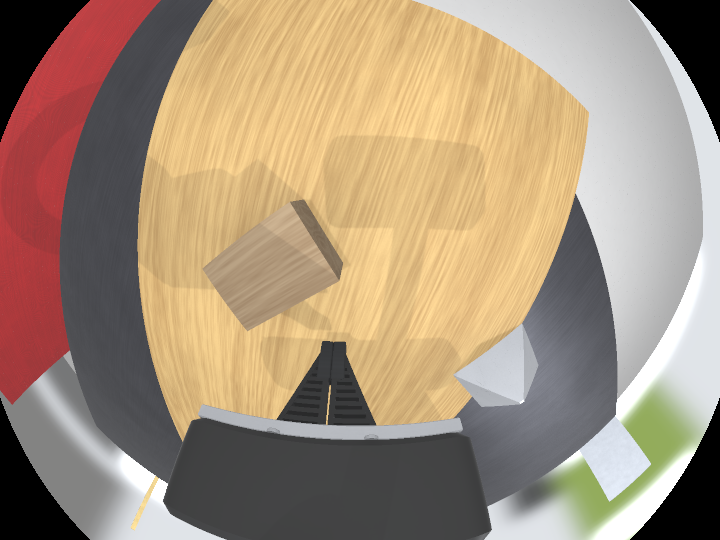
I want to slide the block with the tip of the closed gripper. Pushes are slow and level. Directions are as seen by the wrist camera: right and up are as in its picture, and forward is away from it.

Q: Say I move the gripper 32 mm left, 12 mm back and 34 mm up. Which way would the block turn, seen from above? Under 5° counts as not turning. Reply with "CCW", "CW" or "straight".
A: CW

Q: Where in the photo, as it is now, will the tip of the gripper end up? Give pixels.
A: [266, 281]
